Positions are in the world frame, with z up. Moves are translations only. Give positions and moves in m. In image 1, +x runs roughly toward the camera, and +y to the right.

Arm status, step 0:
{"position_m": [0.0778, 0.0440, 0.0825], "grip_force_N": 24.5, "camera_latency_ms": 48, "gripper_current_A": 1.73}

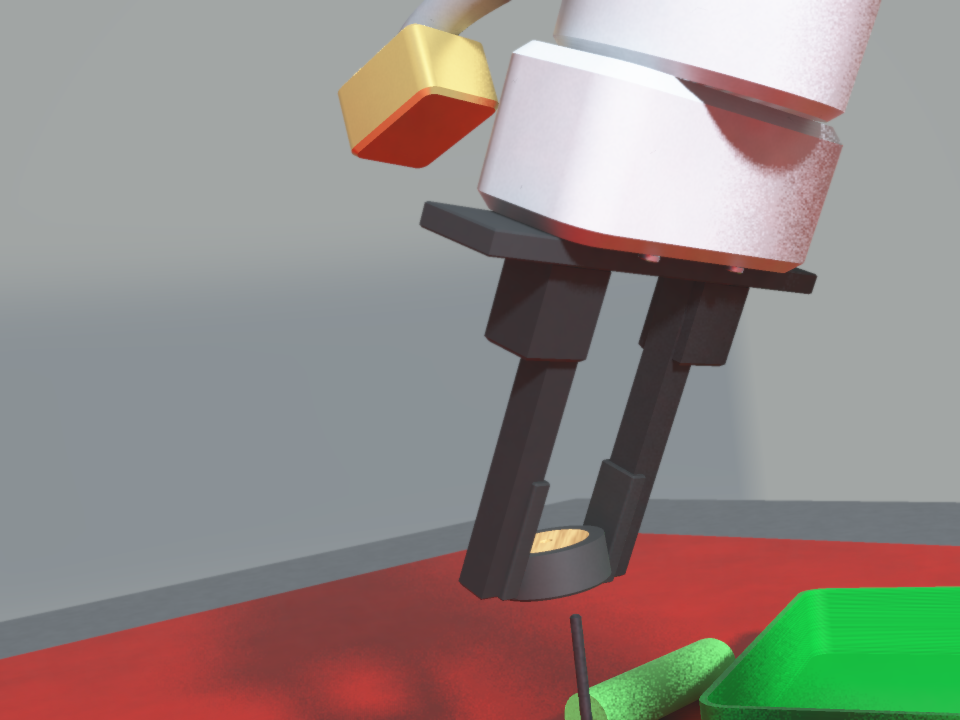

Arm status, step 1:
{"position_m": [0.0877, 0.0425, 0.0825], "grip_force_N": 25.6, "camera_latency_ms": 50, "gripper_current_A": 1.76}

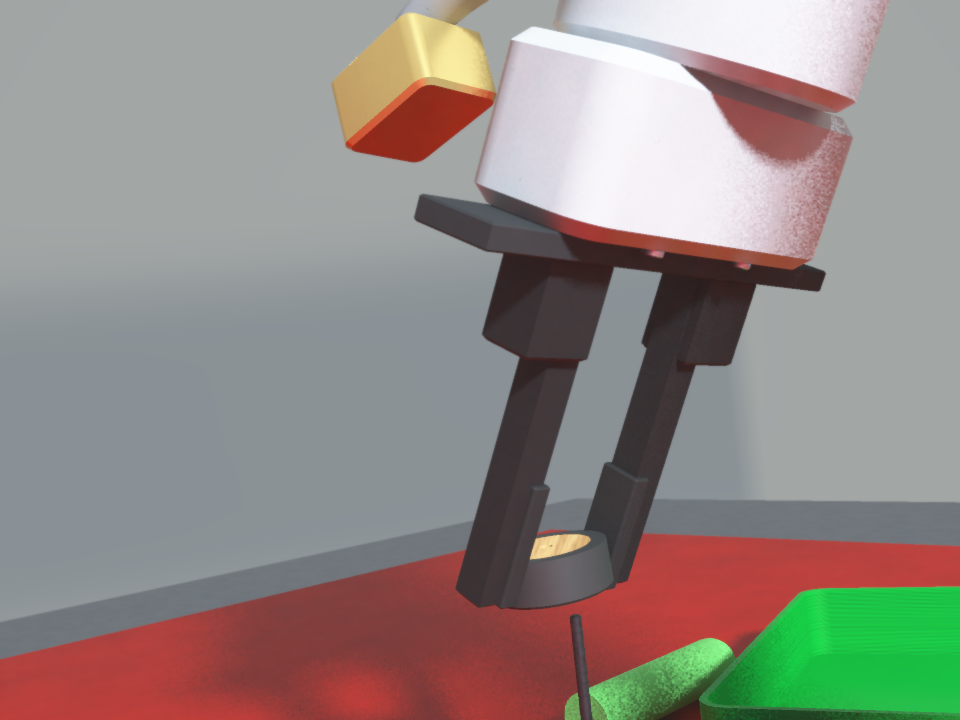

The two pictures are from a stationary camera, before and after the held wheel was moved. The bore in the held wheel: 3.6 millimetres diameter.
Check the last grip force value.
25.6 N
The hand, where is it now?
[0.0877, 0.0425, 0.0825]
